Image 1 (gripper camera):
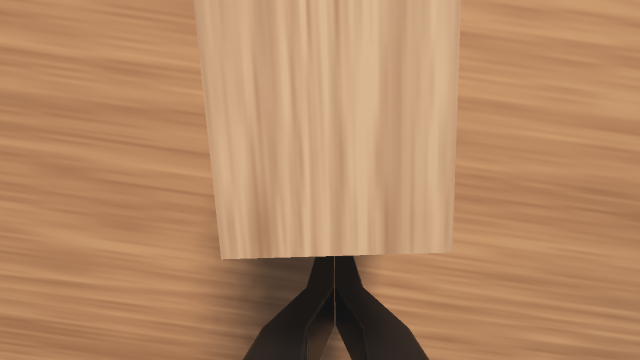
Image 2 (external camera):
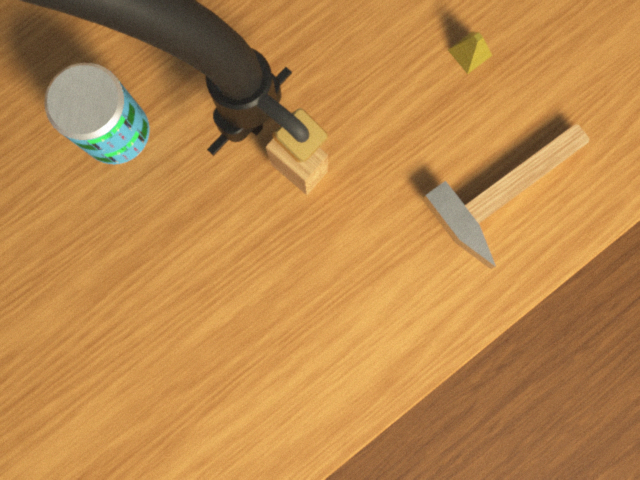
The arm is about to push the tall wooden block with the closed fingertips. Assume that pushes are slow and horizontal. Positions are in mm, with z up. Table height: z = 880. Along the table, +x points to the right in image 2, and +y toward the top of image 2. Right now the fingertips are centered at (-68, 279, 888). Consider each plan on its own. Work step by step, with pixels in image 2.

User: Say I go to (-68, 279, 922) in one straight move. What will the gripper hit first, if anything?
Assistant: Path of the gripper's tip: (255, 128) to (252, 119)
Height above the table: 8 mm to 42 mm
Nothing is in the way.
Answer: Nothing

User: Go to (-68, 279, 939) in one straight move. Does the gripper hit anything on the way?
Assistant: Path of the gripper's tip: (255, 128) to (251, 114)
Height above the table: 8 mm to 59 mm
Nothing is in the way.
Answer: No

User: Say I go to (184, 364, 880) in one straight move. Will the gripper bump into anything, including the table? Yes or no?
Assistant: Path of the gripper's tip: (255, 128) to (488, 54)
Height above the table: 8 mm to 0 mm
After 42 mm, the body of the gripper hits the tall wooden block at (288, 122).
Answer: Yes

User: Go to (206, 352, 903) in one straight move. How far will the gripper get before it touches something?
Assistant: Path of the gripper's tip: (255, 128) to (514, 56)
Height above the table: 8 mm to 23 mm
After 37 mm, the body of the gripper hits the tall wooden block at (288, 121).
Answer: About 37 mm

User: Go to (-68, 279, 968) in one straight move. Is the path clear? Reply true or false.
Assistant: Path of the gripper's tip: (255, 128) to (248, 105)
Height above the table: 8 mm to 88 mm
Nothing is in the way.
Answer: true
